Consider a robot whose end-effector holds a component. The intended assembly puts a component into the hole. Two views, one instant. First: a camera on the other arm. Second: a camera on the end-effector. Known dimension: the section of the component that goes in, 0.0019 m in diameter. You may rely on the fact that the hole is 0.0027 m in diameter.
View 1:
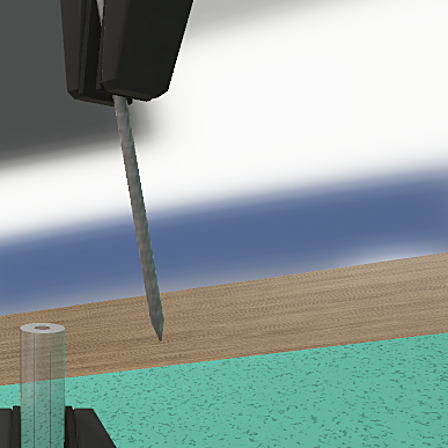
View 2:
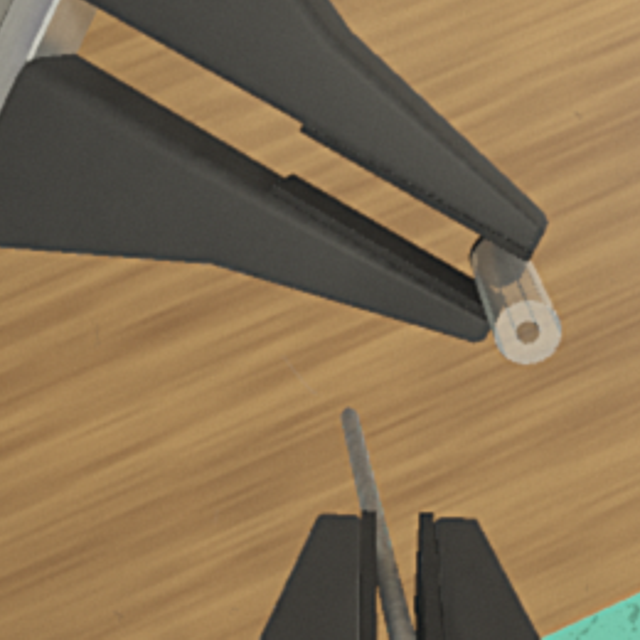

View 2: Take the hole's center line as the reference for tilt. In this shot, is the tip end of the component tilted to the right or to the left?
It's tilted to the left.
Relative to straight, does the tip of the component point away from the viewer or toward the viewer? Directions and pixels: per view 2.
away
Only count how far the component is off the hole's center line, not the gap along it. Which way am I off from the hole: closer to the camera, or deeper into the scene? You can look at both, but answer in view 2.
Deeper into the scene.
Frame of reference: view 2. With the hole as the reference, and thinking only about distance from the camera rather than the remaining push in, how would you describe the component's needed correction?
Closer to the camera
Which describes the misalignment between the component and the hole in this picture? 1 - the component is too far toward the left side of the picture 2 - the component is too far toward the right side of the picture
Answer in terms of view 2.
1
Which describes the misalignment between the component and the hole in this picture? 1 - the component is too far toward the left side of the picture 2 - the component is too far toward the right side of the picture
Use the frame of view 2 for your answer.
1
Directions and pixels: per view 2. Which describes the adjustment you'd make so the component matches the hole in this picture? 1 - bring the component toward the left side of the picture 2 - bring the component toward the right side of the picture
2
